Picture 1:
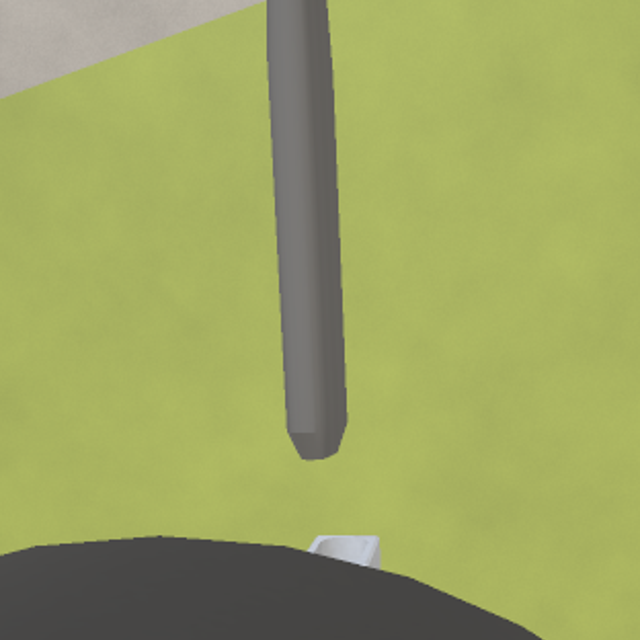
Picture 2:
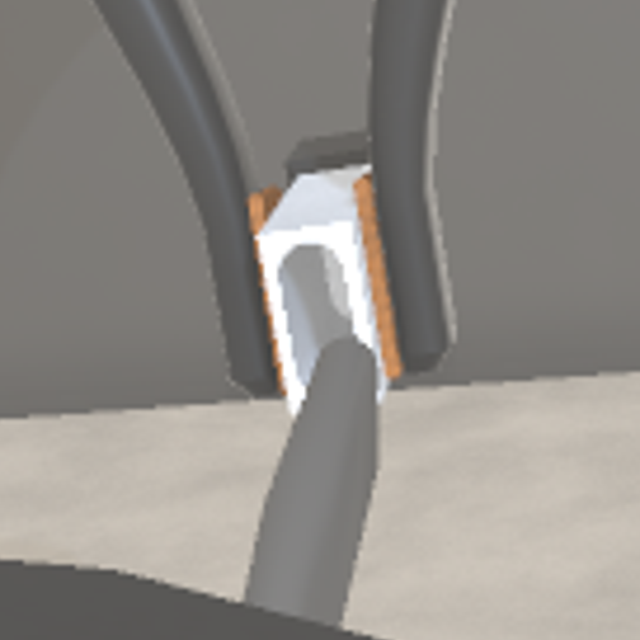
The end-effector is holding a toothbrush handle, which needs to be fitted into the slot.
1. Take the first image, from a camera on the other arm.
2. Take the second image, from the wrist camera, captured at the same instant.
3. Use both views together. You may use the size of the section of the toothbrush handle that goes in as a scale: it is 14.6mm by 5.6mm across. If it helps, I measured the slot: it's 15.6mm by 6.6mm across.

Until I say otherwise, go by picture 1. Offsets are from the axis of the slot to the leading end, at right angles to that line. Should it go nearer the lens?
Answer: Yes

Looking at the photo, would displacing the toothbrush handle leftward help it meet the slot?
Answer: No
